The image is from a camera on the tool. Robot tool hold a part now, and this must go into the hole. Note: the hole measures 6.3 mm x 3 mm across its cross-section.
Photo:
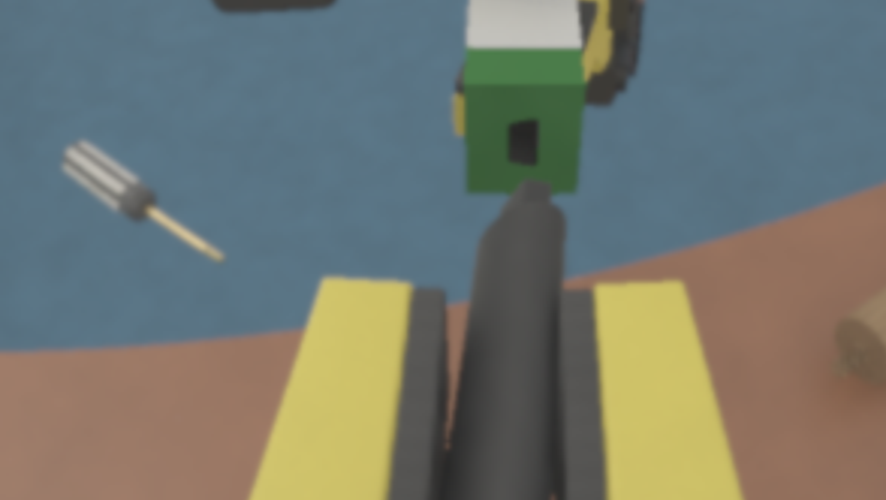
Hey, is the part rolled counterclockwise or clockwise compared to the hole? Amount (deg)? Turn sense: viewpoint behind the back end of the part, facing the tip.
Clockwise, 27°
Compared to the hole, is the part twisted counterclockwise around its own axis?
No
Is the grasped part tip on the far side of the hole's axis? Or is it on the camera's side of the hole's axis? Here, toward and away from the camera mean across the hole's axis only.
Camera's side
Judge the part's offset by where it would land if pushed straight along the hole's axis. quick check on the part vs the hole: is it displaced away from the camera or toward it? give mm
toward the camera, 4.3 mm
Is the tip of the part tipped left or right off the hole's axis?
Right
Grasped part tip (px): (524, 198)
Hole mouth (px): (523, 143)
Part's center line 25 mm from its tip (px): (497, 467)
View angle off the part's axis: 46°
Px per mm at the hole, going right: 10.6
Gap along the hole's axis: 11.6 mm
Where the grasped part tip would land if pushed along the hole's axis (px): (523, 108)
